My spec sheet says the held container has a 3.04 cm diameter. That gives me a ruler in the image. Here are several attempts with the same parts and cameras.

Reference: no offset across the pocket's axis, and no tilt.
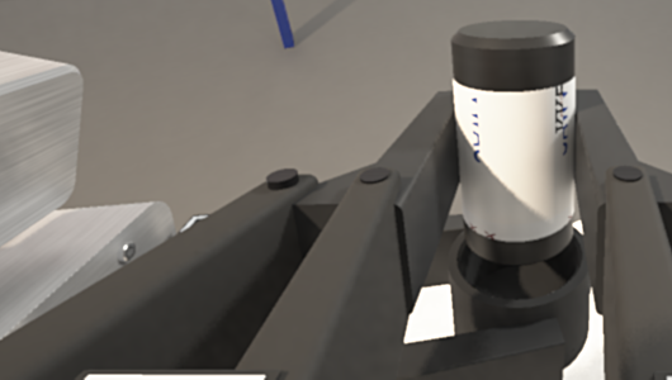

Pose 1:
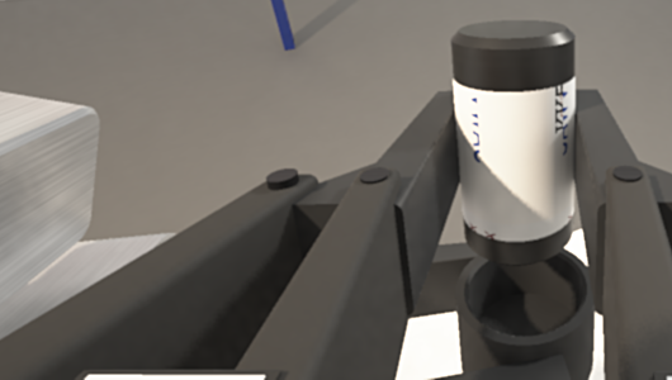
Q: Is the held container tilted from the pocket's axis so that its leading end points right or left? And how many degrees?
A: 0°
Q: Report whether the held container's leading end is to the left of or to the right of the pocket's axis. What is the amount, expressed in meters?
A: 0.0015 m left
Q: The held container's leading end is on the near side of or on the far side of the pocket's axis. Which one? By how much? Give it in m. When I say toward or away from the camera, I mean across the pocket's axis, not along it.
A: 0.0006 m to the far side
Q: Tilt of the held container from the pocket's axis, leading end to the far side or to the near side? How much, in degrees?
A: 0°
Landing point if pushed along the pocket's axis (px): (520, 283)

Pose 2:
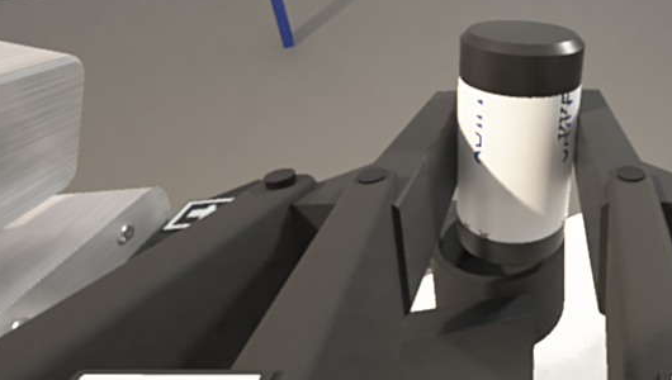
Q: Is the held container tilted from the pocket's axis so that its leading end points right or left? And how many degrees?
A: 5° left
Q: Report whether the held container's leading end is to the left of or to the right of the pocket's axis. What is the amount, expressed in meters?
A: 0.0037 m right
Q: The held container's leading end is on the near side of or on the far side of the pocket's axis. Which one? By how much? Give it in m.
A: 0.0065 m to the near side
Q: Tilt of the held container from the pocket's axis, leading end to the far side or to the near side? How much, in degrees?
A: 3° to the far side
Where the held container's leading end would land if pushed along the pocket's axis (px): (511, 247)

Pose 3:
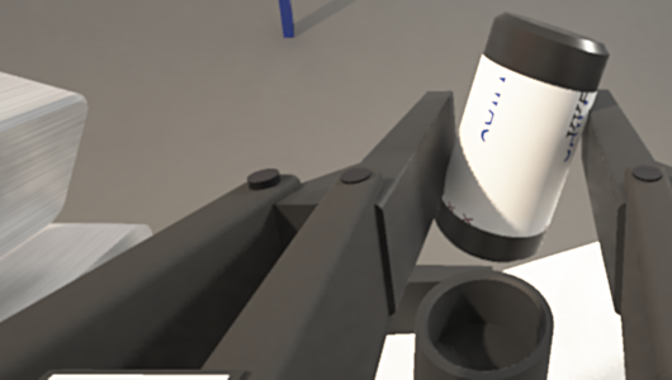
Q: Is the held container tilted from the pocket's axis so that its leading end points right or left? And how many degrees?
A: 13° left
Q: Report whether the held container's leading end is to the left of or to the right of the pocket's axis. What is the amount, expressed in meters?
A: 0.0018 m left
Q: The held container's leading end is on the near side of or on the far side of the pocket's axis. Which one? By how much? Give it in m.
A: 0.0014 m to the near side
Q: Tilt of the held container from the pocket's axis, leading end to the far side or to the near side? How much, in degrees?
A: 3° to the near side
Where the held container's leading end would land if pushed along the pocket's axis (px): (479, 320)

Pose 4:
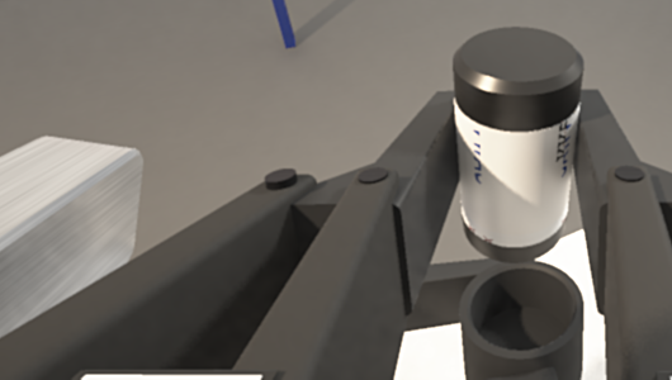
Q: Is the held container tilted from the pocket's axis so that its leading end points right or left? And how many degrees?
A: 2° left
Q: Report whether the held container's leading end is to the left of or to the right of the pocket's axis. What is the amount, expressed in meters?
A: 0.0016 m left
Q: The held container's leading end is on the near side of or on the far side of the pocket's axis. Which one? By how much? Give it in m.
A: 0.0019 m to the near side
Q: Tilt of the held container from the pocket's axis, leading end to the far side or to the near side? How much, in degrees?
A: 15° to the far side
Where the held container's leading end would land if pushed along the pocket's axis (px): (517, 307)

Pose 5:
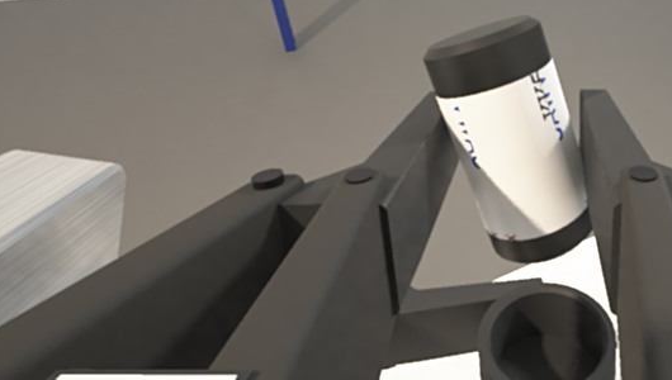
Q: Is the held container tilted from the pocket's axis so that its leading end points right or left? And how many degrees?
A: 16° right
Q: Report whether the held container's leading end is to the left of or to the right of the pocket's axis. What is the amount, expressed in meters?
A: 0.0001 m right
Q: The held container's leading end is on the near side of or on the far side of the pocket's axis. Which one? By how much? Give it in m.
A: 0.0028 m to the far side
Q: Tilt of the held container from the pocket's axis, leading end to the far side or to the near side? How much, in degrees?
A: 2° to the near side
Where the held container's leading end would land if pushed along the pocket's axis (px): (547, 324)

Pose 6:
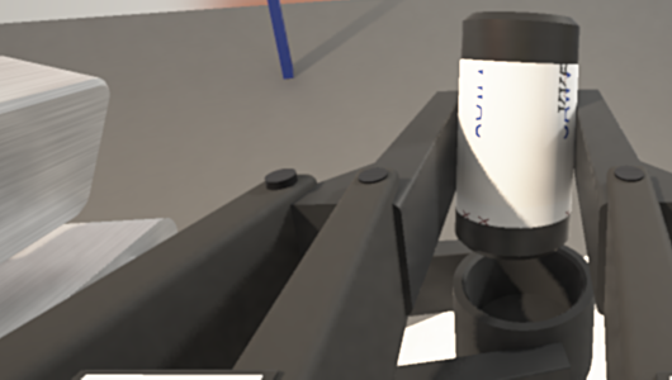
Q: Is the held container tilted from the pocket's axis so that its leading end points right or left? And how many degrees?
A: 2° left
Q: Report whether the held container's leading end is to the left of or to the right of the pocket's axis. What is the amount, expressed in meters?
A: 0.0034 m left
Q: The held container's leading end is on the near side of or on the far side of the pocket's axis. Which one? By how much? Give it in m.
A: 0.0058 m to the near side
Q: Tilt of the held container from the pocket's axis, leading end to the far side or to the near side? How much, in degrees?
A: 8° to the near side
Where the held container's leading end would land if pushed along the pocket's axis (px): (512, 290)

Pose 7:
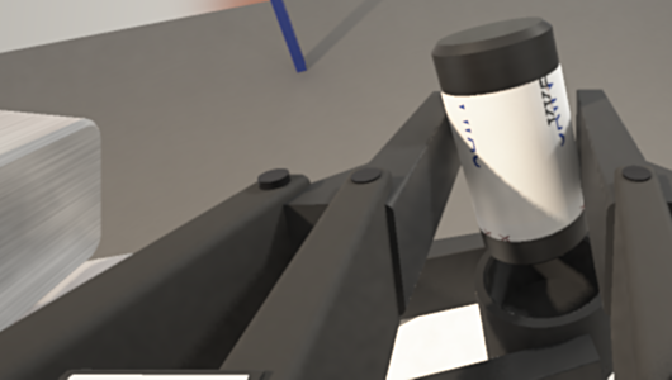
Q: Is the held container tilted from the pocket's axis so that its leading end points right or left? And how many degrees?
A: 6° right
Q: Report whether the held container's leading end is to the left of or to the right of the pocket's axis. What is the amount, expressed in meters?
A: 0.0010 m left
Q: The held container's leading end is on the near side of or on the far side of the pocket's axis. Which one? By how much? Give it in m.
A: 0.0026 m to the far side
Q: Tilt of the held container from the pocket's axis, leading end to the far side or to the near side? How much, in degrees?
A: 1° to the near side
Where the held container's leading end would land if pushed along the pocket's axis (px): (541, 261)
